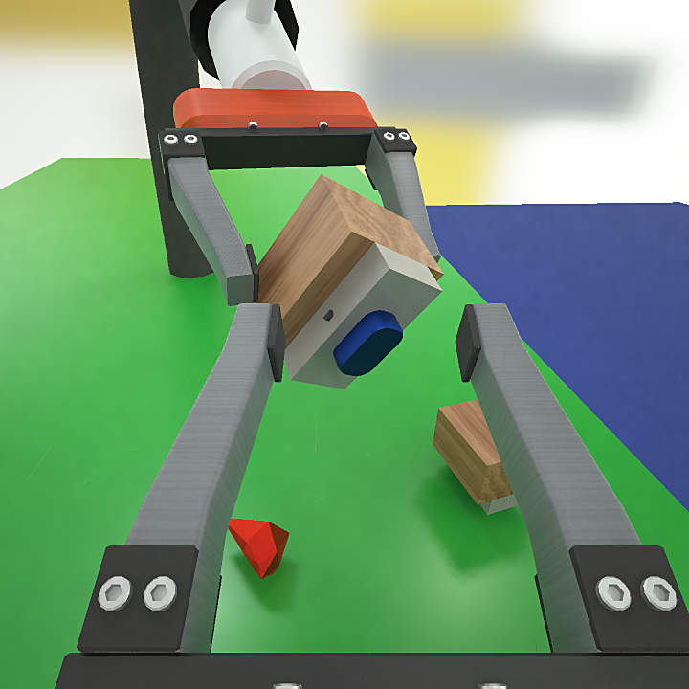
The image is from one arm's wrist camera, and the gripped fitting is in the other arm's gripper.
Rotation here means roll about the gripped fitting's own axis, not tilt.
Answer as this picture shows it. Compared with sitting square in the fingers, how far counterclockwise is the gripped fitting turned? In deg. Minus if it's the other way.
-30

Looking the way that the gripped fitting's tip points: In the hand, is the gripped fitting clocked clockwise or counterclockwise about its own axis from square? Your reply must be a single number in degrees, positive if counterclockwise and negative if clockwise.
30

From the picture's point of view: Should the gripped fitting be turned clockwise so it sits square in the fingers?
no
